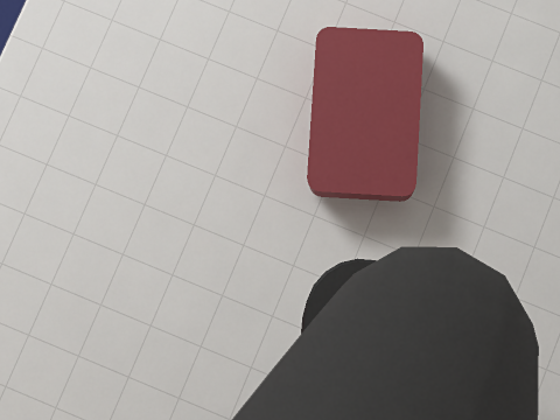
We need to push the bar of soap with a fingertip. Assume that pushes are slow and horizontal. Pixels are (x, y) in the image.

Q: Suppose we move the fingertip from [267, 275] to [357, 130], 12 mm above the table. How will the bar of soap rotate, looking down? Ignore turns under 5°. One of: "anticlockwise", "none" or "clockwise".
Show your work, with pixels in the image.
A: In the image, it goes mostly up.
The center of mass is at [365, 115].
The push's line passes through the center of mass.
Pushing up, through the center of mass, slides it with almost no turn.
Answer: none
